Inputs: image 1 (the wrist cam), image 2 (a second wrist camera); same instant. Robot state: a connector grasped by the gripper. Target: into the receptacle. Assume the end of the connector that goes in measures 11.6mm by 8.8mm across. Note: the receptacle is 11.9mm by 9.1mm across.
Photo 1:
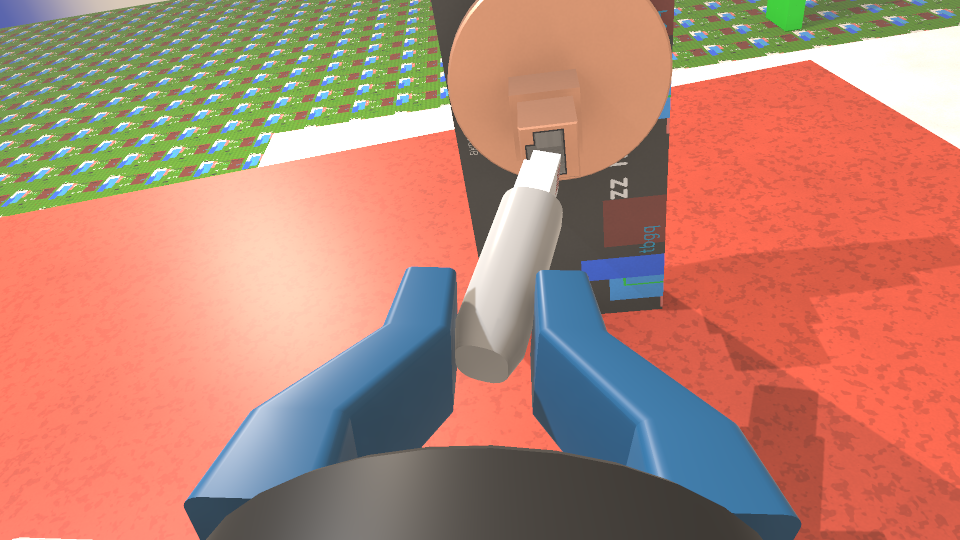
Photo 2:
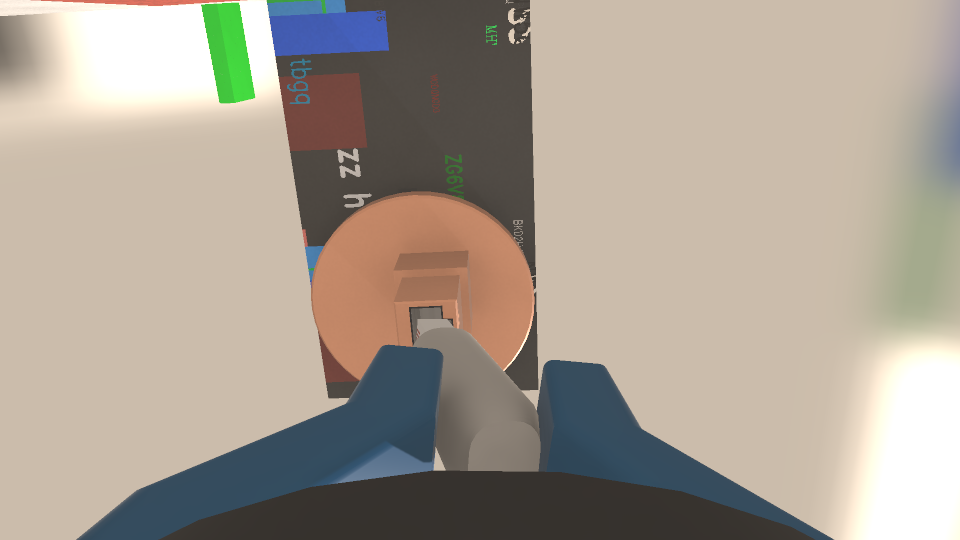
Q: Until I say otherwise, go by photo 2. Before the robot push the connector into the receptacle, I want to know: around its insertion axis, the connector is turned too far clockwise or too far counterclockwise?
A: Too far clockwise
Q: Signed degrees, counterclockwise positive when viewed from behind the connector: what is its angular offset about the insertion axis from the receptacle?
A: -8.6
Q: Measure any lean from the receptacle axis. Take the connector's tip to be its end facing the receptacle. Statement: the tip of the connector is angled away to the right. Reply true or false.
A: false
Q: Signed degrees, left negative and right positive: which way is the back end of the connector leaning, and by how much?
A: +12.8°
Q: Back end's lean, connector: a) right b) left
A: a
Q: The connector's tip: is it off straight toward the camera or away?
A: Away, by 12.9°.
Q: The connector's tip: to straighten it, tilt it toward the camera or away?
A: Toward, by 12.9°.
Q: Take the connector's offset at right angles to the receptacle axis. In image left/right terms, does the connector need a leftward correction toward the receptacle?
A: Yes
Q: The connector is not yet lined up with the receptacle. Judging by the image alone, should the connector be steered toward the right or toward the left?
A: Toward the left
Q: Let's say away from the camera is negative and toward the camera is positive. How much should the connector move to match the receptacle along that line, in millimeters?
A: -1 mm
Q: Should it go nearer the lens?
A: No
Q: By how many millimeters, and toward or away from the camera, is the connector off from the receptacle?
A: 1 mm toward the camera.
